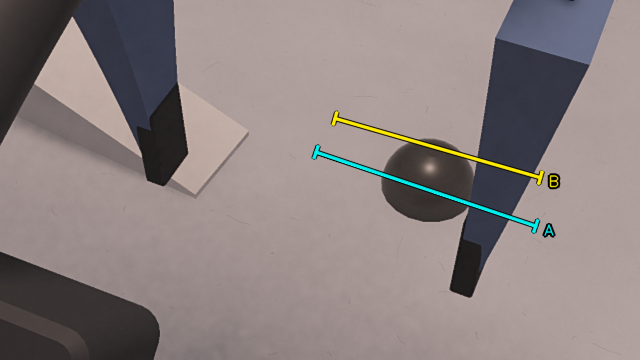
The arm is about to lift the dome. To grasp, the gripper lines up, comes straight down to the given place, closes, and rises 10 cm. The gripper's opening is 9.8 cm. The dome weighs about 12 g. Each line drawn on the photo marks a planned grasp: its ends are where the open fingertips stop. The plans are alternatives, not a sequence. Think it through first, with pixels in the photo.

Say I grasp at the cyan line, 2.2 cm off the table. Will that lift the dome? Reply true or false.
Open fingertips: [316, 152] and [535, 226]
Way in: clear.
Between the pads: nothing. They close 0.6 cm short of it.
Answer: false

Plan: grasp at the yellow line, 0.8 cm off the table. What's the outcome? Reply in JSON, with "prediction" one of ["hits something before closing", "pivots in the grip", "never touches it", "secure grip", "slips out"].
Open fingertips: [335, 118] and [540, 177]
Way in: clear.
The fingers overlap it by 1.1 cm from their tips.
They meet a corner or a slope.
That's too steep for friction to hold.
Answer: {"prediction": "slips out"}
